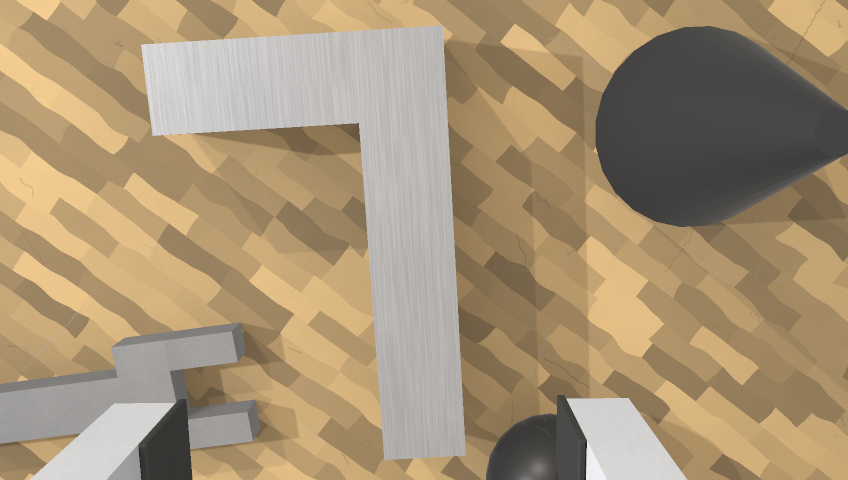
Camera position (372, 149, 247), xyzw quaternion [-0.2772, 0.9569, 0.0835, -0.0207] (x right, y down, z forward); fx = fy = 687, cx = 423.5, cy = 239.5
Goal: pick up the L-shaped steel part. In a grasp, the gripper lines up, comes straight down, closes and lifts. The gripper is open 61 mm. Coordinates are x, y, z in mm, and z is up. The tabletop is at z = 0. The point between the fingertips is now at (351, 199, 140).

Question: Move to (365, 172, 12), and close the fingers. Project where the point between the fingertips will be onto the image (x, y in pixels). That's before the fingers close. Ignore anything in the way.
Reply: (409, 187)

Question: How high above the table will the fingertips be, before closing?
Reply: 12 mm

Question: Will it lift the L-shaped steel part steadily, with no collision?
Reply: Yes.

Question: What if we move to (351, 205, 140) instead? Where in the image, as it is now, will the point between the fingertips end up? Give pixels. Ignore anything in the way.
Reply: (355, 472)

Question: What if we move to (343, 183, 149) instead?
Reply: (469, 414)

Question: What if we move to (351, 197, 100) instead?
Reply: (393, 352)

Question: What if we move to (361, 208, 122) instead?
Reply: (313, 409)
